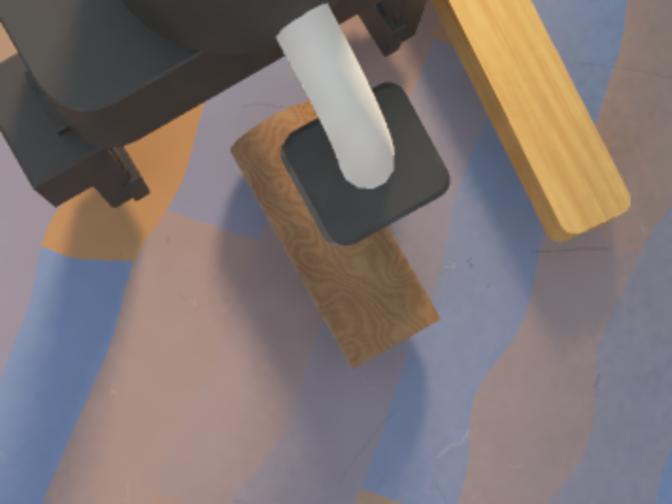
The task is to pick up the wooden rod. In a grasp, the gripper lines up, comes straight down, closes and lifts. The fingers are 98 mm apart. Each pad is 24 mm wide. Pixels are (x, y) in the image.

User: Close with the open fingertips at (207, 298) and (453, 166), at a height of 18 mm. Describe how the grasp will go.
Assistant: It's held firmly, and lifts cleanly.
